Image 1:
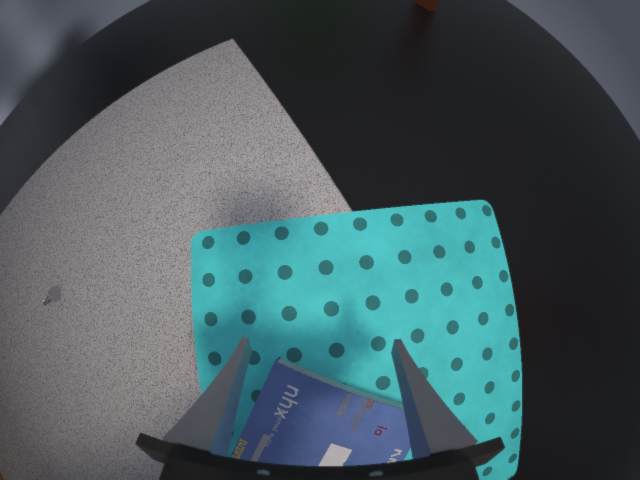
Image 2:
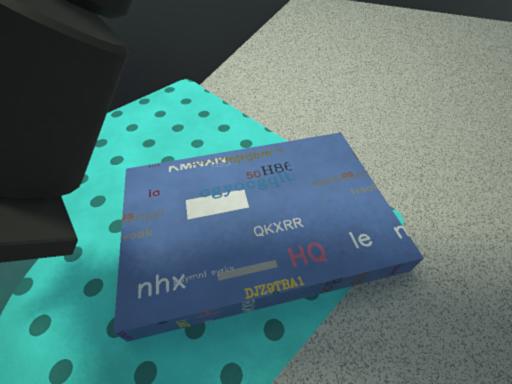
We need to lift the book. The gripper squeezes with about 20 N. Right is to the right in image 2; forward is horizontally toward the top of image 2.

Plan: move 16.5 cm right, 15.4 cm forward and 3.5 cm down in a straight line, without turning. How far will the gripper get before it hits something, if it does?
All the way
